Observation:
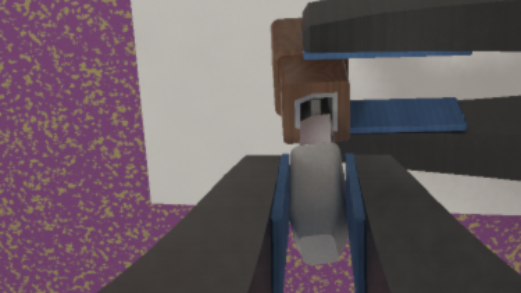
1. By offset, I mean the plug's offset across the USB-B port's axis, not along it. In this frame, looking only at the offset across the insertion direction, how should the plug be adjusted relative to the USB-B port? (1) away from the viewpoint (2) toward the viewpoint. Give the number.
2

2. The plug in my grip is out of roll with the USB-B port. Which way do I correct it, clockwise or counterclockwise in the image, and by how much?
Clockwise, by 9°.

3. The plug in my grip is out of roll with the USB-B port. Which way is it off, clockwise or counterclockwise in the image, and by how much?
Counterclockwise, by 9°.

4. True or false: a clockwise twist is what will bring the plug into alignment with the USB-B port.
True

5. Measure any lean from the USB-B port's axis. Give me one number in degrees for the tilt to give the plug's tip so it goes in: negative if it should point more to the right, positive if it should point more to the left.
+5°

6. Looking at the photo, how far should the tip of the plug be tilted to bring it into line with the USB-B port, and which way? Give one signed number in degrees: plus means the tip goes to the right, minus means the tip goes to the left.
-5°

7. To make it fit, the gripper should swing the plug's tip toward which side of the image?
Left

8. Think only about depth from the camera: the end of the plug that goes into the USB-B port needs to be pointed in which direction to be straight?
Away from the camera

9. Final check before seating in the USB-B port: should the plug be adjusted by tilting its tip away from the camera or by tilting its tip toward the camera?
It should be adjusted by tilting its tip 5° away from the camera.

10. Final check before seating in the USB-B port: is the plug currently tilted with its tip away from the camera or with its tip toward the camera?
It is tilted with its tip 5° toward the camera.
